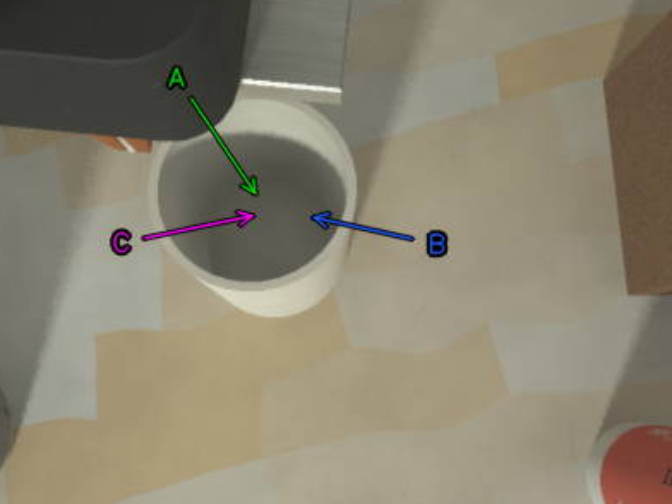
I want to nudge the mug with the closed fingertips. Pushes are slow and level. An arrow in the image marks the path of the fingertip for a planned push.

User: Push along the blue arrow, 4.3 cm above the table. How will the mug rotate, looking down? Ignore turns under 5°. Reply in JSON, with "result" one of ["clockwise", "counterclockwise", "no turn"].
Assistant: {"result": "no turn"}
